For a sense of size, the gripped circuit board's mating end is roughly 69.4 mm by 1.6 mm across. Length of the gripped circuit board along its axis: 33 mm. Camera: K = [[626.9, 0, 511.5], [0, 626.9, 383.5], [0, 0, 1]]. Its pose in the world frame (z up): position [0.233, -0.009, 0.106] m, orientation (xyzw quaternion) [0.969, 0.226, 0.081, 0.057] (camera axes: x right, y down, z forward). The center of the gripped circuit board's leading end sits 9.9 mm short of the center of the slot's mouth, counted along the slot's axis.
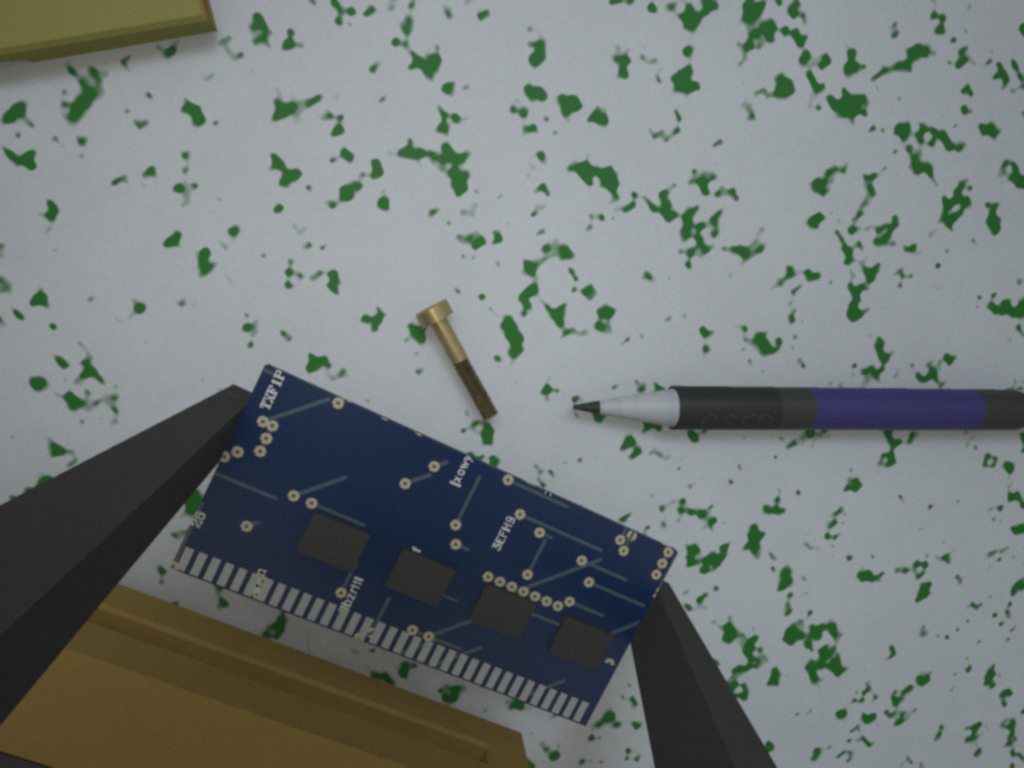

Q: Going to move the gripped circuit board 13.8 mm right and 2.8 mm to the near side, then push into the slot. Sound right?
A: No. That move goes the wrong way. Move the gripped circuit board 13.8 mm left and 2.8 mm to the near side. Then guide it straight in.
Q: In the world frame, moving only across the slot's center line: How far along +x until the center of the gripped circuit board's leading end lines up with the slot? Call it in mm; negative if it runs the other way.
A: -14.0
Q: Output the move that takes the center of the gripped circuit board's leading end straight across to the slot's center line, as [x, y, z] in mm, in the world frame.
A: [-14.0, 0.0, 1.0]
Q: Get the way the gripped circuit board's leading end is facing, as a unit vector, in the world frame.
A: [0.00, -1.00, 0.00]
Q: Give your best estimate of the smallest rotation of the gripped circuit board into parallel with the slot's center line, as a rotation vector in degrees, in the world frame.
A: [0, 0, 0]
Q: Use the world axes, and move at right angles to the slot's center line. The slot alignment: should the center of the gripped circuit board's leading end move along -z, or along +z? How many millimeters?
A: +z, 1.0 mm
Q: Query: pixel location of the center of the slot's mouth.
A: (277, 677)
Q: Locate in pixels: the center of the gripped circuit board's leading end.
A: (391, 650)
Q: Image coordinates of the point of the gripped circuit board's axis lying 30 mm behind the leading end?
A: (476, 480)
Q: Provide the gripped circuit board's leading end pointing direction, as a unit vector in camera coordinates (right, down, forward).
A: [-0.45, 0.89, 0.07]
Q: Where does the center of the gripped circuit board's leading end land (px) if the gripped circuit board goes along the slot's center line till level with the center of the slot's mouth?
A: (363, 704)
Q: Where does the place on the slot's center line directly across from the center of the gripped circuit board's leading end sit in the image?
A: (304, 620)
